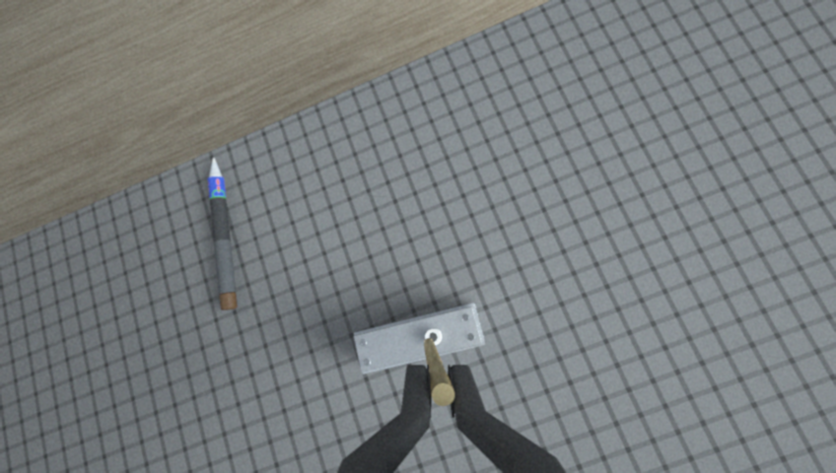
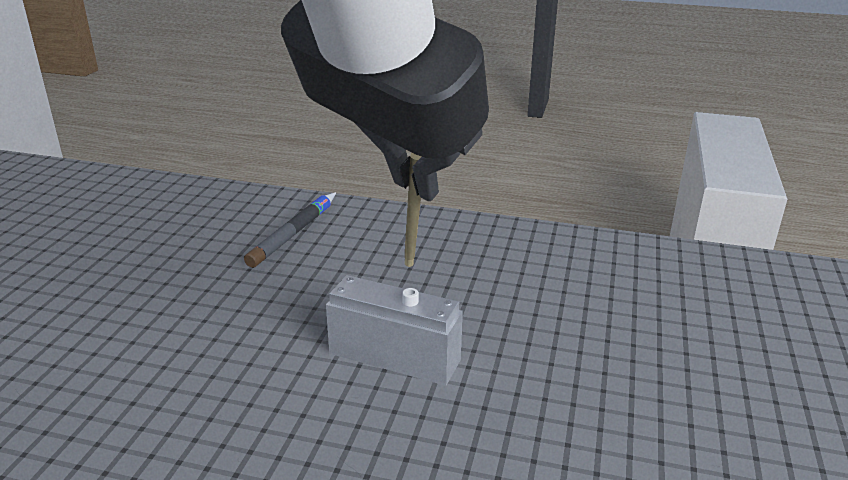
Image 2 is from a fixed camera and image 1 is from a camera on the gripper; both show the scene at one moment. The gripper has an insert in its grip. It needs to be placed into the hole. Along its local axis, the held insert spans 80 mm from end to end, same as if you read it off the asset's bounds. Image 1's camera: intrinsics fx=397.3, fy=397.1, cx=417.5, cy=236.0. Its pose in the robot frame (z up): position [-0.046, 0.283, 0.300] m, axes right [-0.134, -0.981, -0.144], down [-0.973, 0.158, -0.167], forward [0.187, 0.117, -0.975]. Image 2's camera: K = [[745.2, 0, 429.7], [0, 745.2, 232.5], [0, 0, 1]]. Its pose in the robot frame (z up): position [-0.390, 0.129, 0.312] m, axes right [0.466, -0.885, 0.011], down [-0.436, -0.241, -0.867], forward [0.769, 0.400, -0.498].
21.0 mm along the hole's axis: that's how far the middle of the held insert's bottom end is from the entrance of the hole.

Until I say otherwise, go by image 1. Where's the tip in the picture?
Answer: [428, 342]

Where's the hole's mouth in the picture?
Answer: [432, 337]

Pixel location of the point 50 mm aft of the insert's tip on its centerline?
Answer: [436, 369]

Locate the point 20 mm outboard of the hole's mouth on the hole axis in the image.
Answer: [428, 340]

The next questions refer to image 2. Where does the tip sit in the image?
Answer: [408, 263]

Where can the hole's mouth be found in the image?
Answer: [410, 292]

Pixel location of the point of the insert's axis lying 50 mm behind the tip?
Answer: [414, 199]

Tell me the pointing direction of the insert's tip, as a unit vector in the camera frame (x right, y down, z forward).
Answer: [-0.08, 0.74, 0.67]

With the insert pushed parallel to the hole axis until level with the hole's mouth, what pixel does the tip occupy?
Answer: [409, 293]

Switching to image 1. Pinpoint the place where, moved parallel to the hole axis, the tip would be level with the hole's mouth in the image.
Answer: [432, 339]

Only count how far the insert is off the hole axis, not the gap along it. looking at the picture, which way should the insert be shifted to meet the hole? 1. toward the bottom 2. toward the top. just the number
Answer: 2

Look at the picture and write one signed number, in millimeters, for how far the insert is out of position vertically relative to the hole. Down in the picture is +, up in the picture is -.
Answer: +1 mm

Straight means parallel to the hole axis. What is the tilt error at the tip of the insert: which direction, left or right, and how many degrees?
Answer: Left, 10°

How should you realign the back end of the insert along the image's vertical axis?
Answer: Tilt it up

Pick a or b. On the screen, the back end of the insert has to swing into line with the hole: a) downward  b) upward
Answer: b

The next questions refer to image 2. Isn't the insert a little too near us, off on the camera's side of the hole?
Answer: Yes
